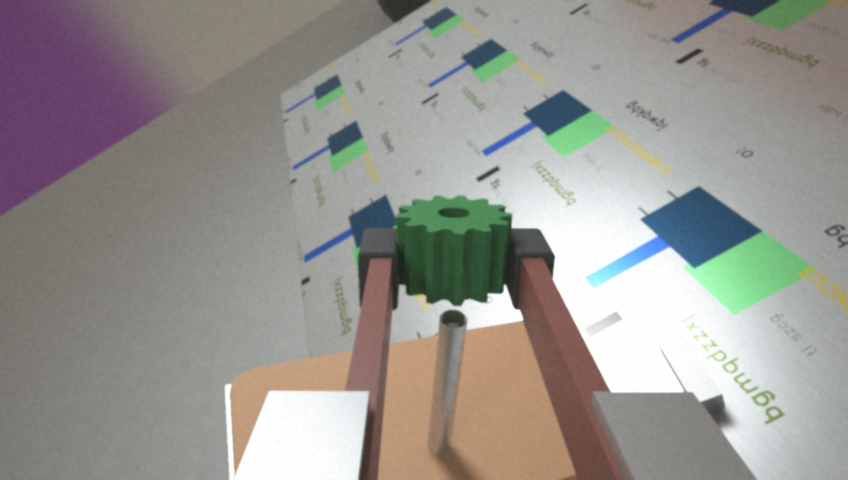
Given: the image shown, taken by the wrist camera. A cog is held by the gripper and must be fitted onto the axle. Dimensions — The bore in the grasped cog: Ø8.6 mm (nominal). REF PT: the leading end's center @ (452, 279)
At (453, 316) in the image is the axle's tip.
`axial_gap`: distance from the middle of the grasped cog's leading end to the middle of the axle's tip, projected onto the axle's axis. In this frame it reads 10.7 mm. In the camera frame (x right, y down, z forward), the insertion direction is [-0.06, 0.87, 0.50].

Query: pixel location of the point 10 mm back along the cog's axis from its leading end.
(453, 246)

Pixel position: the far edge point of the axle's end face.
(454, 309)

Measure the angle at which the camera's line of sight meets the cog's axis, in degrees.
64°

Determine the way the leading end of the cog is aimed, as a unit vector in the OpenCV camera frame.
[0.00, 0.93, 0.37]

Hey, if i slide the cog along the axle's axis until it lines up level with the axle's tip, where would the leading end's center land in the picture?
(448, 310)

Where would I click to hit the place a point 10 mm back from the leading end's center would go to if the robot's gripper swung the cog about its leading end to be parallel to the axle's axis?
(455, 248)

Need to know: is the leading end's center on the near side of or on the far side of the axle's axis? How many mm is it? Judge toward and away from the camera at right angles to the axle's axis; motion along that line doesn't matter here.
Far side, 2.5 mm

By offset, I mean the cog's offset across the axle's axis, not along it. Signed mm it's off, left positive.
1.6 mm

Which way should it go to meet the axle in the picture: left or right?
Right

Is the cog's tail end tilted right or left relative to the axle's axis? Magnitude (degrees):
Left, 4°

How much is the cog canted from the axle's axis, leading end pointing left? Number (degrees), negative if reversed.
-4

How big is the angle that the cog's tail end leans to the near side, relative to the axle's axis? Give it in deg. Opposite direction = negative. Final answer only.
-8

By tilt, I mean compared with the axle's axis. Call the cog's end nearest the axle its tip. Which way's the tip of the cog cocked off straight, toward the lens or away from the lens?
Toward
